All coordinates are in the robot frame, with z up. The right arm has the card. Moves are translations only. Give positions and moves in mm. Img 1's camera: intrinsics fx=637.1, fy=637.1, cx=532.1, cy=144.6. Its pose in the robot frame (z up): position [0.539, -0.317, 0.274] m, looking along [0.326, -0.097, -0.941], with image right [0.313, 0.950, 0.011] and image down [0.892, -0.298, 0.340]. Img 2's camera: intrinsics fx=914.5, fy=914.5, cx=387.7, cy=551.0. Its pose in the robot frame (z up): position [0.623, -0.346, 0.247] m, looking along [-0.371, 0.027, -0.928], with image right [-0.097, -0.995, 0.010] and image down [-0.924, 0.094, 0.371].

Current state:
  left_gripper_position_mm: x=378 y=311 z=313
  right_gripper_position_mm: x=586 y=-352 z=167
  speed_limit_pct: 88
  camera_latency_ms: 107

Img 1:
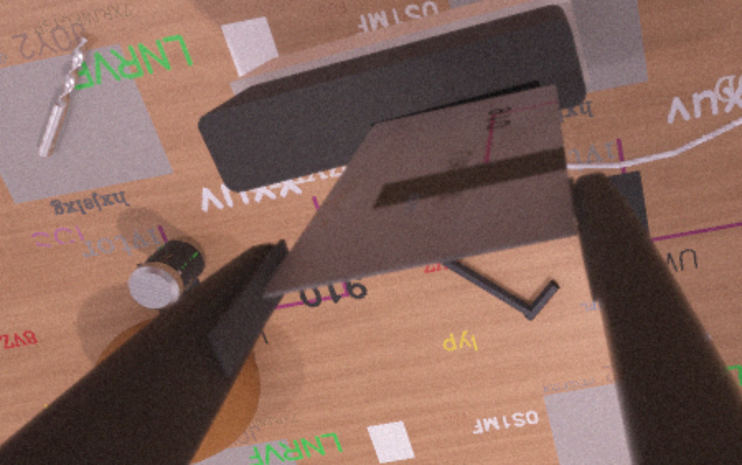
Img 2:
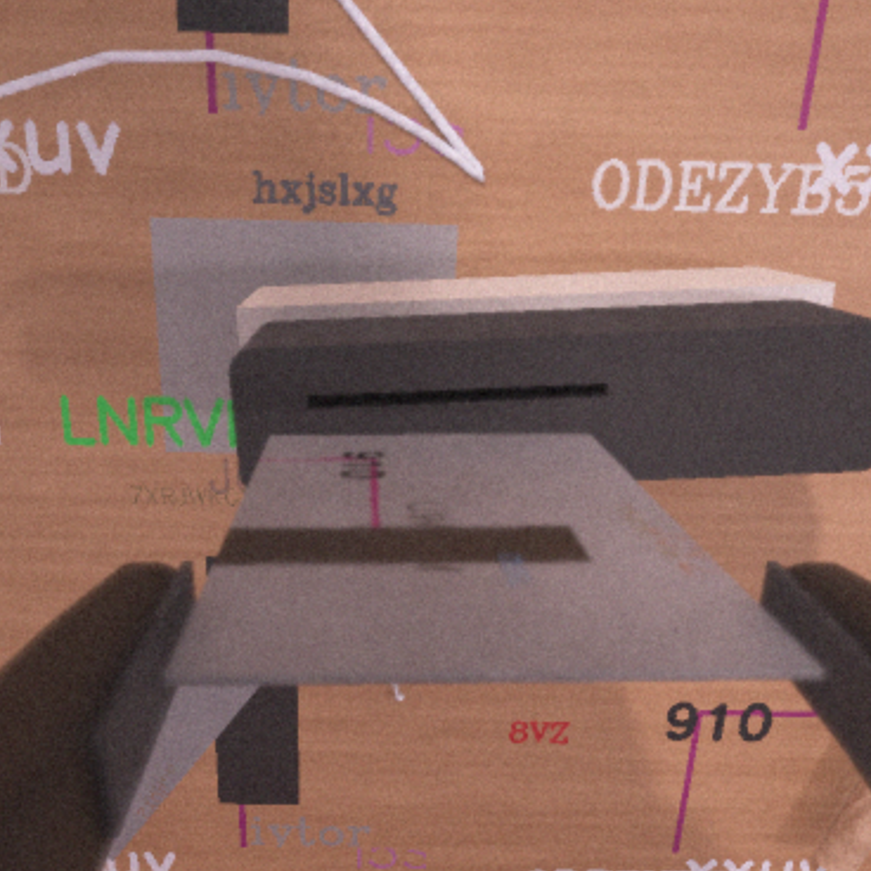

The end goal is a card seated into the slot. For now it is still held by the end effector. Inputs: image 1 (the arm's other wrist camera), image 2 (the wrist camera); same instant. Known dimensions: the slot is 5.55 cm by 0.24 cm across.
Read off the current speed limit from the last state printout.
88%
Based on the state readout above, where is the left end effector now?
x=378 y=311 z=313
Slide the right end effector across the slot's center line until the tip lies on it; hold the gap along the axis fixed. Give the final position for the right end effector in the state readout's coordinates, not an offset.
x=589 y=-358 z=167
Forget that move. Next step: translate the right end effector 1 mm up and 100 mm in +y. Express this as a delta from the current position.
x=0 y=100 z=1
